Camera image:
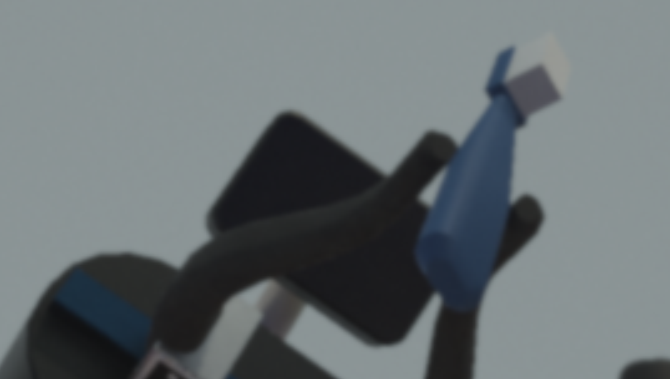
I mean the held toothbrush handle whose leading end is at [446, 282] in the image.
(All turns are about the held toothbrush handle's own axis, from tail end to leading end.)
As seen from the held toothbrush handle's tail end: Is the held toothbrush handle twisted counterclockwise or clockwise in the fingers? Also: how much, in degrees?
23.9 deg counterclockwise
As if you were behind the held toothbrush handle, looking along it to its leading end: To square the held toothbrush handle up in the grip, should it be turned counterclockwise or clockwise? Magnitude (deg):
23.9 deg clockwise
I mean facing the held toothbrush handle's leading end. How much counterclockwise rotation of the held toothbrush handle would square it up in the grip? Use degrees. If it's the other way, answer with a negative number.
23.9
